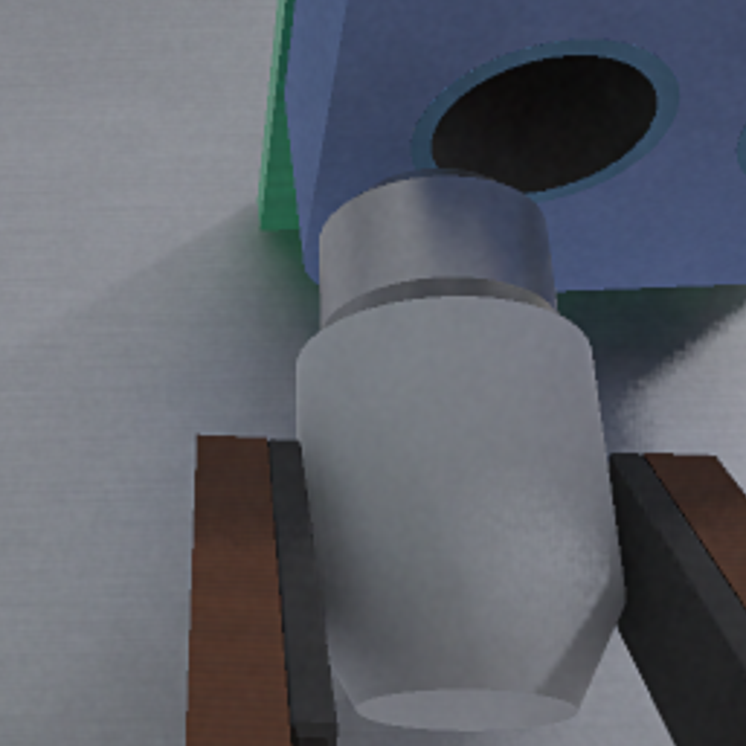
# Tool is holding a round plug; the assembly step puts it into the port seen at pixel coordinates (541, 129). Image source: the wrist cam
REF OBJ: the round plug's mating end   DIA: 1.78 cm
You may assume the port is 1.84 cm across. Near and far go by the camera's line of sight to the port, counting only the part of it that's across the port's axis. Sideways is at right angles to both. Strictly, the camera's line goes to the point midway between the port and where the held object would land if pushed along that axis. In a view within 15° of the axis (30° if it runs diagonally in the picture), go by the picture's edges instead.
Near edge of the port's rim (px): (532, 60)
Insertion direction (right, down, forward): [-0.04, -0.87, 0.49]
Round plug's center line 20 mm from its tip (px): (445, 440)
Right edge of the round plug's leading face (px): (507, 200)
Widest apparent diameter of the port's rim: 232 px
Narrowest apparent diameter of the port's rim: 129 px
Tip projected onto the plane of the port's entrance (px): (415, 141)
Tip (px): (429, 213)
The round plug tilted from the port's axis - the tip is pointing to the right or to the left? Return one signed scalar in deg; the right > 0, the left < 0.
5
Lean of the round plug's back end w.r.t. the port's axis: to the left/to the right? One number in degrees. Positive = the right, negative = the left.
-5
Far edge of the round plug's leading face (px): (440, 251)
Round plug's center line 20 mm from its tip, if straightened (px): (470, 438)
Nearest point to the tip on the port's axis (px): (559, 201)
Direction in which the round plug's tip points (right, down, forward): [0.05, -0.88, 0.47]
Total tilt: 5°
